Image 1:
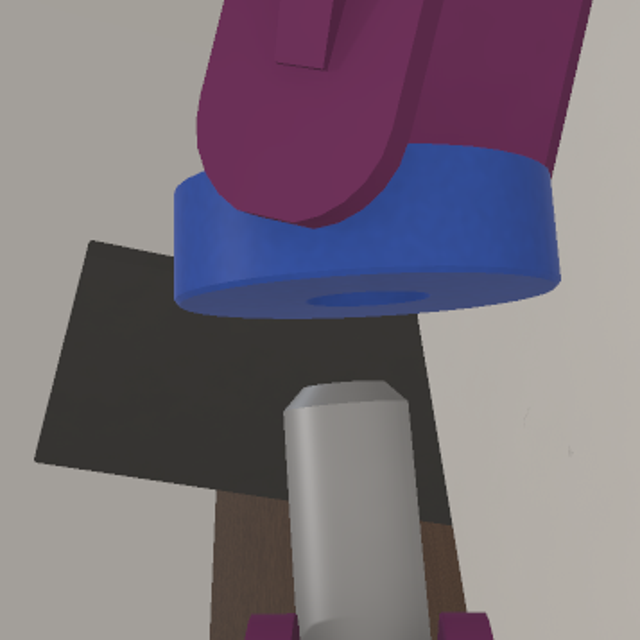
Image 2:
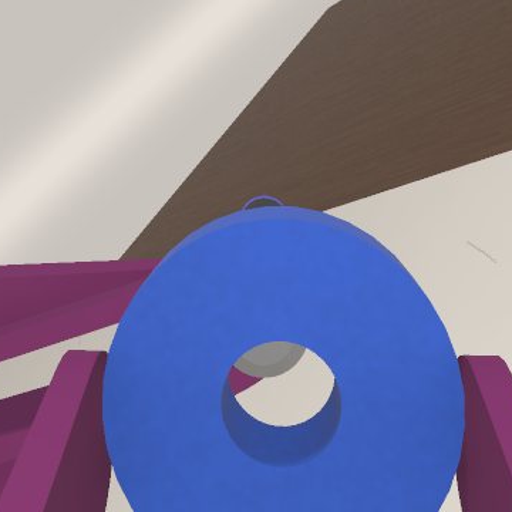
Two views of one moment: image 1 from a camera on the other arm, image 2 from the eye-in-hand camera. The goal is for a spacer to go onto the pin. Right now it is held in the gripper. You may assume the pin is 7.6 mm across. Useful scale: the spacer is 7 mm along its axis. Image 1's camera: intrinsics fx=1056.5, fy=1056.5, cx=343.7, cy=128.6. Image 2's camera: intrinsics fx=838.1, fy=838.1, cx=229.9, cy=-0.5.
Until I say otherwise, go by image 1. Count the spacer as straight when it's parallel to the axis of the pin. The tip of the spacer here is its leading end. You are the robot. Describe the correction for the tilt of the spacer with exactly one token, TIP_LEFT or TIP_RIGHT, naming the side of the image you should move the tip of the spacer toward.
TIP_RIGHT
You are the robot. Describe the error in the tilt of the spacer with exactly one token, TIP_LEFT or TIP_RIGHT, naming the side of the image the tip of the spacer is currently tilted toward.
TIP_LEFT
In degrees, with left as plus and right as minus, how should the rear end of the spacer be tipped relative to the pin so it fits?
+1.9°
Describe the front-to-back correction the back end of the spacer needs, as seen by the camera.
Leaning away from the camera
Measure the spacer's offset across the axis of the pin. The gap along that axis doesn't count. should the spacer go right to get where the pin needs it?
no
